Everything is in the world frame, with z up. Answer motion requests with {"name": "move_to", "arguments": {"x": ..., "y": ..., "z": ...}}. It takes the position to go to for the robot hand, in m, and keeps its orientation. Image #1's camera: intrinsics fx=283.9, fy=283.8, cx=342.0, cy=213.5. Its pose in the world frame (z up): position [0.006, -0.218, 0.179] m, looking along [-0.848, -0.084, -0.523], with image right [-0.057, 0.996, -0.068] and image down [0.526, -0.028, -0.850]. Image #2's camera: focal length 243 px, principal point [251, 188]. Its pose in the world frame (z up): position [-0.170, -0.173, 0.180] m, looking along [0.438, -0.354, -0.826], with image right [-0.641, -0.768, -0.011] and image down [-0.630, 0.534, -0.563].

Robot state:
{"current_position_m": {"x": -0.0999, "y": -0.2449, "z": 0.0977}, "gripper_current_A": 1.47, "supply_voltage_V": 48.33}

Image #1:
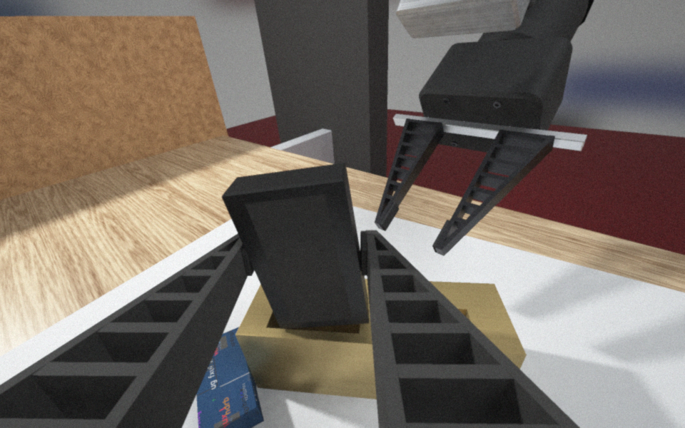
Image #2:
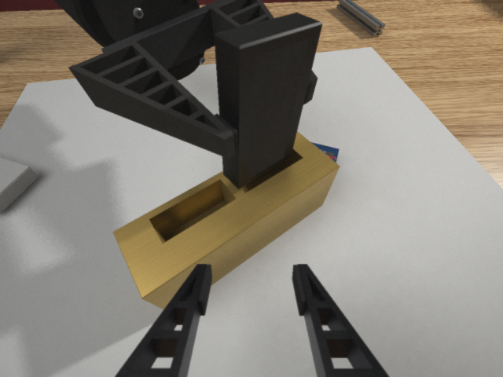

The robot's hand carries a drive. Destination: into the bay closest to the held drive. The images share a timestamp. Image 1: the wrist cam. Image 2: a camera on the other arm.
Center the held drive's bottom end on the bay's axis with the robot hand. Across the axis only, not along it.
{"name": "move_to", "arguments": {"x": -0.1015, "y": -0.2511, "z": 0.0977}}
